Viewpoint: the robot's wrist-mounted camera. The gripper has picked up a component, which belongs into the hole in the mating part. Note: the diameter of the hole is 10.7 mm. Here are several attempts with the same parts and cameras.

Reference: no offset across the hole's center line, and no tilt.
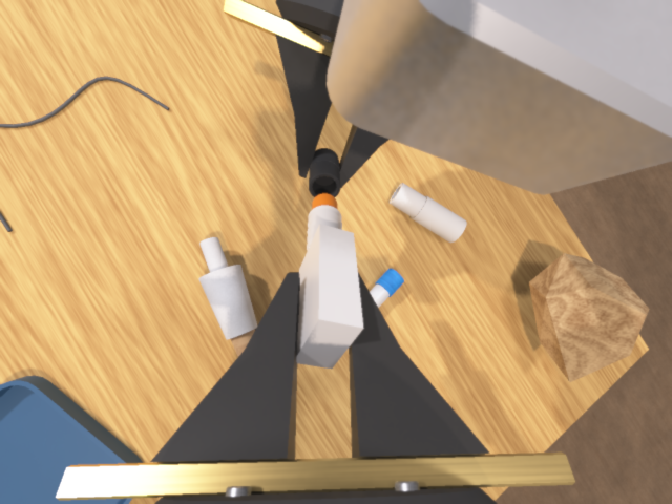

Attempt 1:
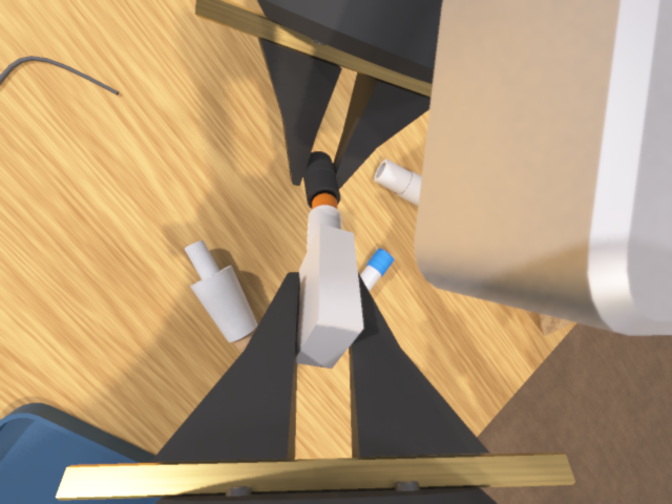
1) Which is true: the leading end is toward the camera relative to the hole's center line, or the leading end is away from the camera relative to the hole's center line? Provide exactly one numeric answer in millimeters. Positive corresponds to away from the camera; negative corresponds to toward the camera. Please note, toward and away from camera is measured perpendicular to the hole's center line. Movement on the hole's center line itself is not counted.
0.0
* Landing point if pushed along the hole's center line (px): (324, 200)
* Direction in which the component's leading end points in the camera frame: [-0.03, -0.69, 0.72]

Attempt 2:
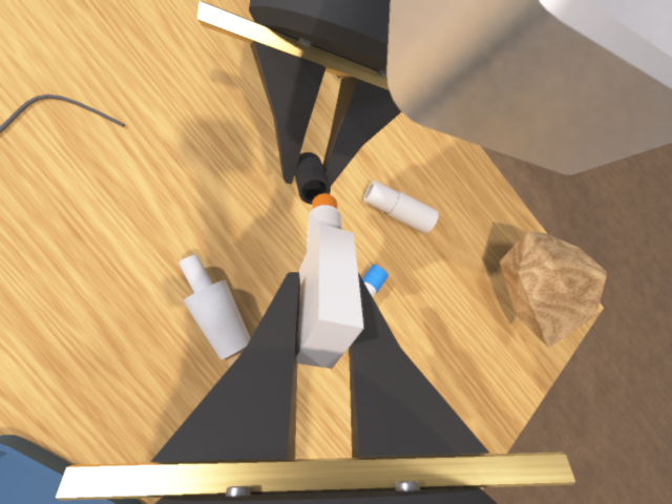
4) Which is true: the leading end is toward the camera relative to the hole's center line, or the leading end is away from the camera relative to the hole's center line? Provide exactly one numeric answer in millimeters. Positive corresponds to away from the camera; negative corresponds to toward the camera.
-0.4
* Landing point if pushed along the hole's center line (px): (320, 189)
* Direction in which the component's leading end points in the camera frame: [-0.03, -0.69, 0.72]

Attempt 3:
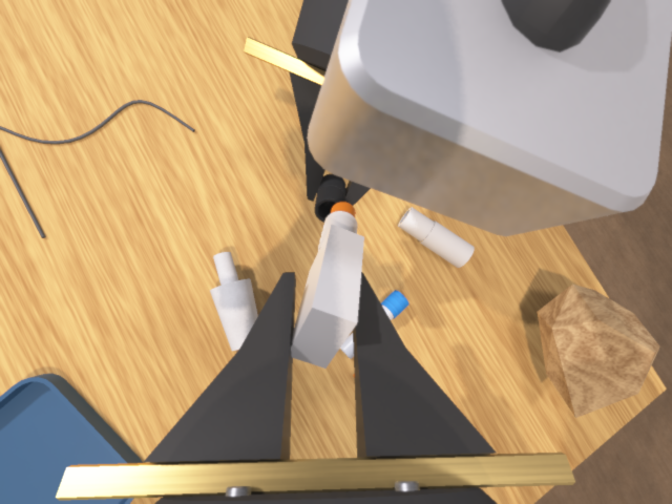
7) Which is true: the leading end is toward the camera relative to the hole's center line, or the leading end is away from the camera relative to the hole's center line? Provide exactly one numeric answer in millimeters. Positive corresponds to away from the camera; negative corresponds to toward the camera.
-8.3
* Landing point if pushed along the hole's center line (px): (344, 197)
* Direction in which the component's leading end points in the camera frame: [0.12, -0.61, 0.78]

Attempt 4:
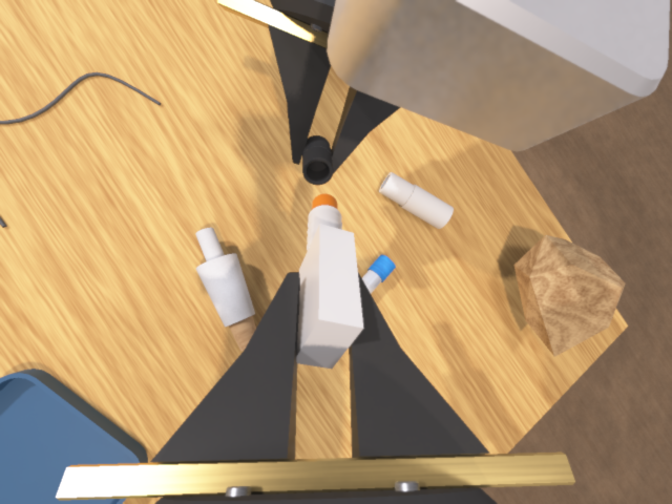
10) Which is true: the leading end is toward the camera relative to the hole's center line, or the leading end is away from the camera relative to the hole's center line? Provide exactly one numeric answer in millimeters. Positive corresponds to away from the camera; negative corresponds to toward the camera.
1.4
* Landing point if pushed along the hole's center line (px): (322, 174)
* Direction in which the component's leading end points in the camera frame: [-0.03, -0.69, 0.72]

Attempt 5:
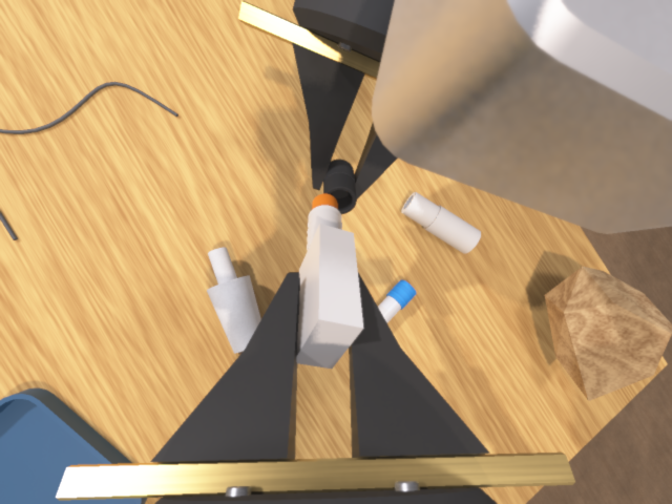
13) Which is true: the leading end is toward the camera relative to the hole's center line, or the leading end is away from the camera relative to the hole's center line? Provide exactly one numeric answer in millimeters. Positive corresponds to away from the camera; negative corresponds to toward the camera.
-1.0
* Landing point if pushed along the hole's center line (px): (324, 199)
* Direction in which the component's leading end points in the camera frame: [-0.03, -0.69, 0.72]

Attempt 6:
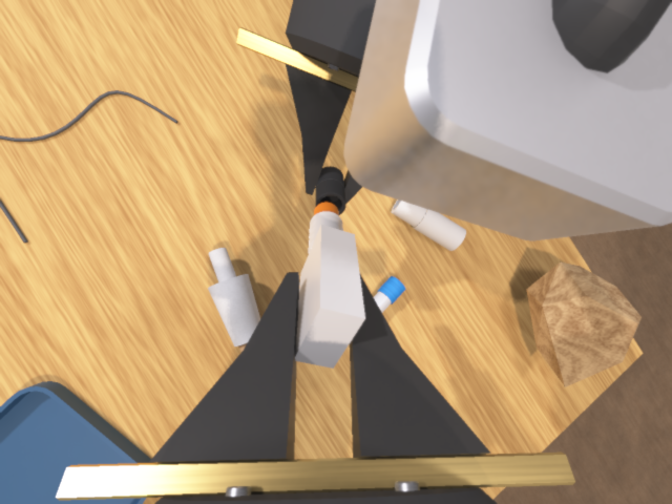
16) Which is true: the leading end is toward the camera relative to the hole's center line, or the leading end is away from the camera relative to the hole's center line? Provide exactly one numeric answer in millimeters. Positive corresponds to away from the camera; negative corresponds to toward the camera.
-5.8
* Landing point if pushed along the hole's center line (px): (326, 195)
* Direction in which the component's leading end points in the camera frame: [-0.03, -0.61, 0.79]
